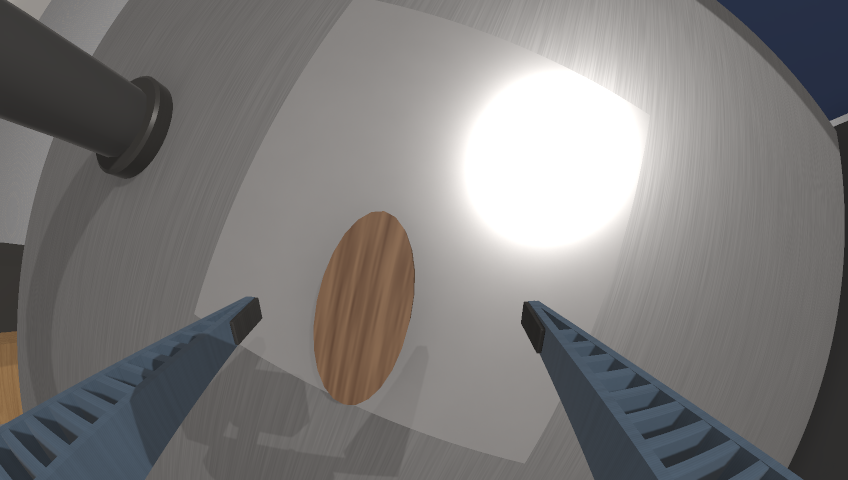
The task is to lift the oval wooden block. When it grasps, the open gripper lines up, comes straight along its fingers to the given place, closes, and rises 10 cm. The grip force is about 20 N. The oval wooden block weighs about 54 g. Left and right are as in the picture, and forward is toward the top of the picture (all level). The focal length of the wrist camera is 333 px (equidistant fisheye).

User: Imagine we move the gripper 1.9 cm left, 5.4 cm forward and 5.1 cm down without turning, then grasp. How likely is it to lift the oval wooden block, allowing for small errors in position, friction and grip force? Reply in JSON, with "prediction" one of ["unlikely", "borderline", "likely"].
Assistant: {"prediction": "unlikely"}

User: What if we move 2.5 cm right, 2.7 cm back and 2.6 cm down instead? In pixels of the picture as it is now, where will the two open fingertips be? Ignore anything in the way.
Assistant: [344, 364] and [557, 360]

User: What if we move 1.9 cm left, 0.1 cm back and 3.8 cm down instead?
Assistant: [263, 300] and [458, 305]

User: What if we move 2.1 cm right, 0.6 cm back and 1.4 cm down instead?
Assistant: [324, 322] and [560, 320]

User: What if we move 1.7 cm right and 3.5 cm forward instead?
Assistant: [303, 213] and [564, 214]

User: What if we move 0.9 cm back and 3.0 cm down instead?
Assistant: [291, 321] and [501, 324]

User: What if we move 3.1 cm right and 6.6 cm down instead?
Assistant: [370, 296] and [540, 295]
